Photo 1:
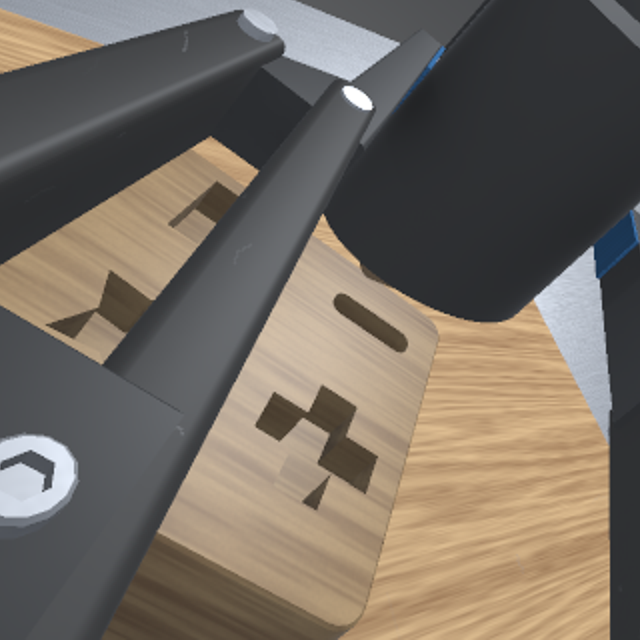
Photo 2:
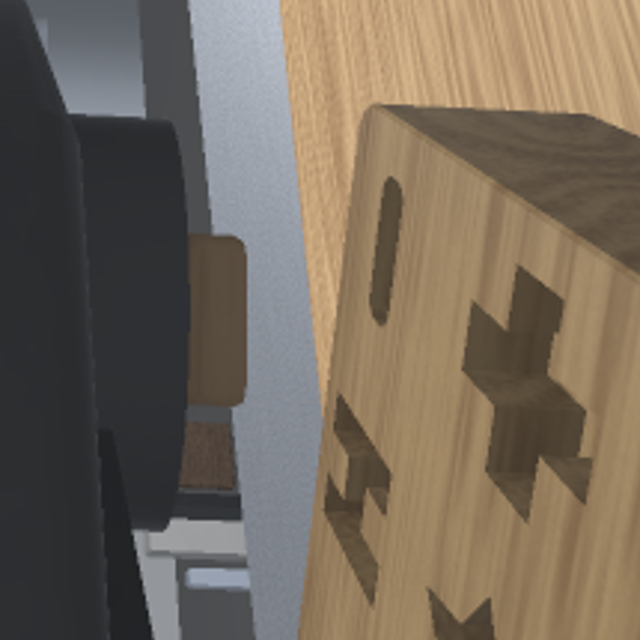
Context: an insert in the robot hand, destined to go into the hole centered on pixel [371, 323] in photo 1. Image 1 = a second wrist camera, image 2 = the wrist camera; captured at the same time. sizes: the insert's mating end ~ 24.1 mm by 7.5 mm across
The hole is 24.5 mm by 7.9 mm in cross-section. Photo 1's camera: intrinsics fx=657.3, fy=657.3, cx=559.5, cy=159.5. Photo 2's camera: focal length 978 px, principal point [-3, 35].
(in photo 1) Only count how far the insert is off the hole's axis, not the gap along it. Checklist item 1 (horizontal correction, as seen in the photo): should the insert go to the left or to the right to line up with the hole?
Right

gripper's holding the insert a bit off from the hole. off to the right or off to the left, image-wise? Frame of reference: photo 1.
to the left

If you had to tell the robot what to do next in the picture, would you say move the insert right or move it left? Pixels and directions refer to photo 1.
I'd say move it right.

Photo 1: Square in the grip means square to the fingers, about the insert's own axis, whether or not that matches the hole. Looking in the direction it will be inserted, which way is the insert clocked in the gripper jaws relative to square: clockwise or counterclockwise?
Counterclockwise

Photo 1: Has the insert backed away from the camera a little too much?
No

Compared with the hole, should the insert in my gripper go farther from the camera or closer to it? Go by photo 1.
It should go farther from the camera.

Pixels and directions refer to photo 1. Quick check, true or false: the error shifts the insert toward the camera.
True

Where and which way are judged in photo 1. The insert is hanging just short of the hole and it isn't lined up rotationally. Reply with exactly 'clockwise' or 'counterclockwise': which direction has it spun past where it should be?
counterclockwise

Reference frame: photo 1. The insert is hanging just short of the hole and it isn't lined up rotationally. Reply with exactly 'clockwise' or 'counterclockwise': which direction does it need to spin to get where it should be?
clockwise

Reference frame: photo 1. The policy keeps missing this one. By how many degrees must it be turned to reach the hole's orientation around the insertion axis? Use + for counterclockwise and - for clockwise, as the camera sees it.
-21°
